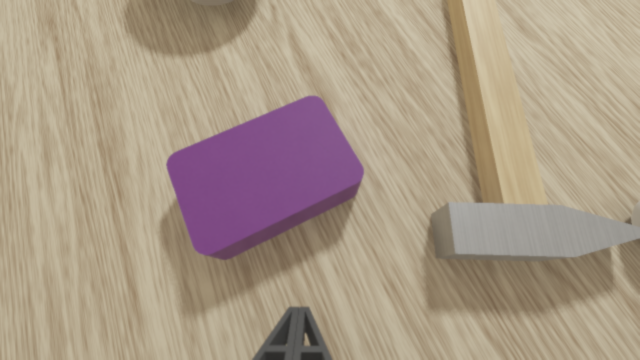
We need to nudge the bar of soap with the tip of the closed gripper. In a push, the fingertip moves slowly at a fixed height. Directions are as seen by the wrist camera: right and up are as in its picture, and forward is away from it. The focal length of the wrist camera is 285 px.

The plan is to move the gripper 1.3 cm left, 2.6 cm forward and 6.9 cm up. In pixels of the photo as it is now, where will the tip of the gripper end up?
(278, 157)

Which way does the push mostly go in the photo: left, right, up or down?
up

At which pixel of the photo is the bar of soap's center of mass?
(268, 176)

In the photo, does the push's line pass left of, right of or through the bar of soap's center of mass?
Right of it

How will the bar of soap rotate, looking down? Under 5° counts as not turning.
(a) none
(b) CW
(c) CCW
c
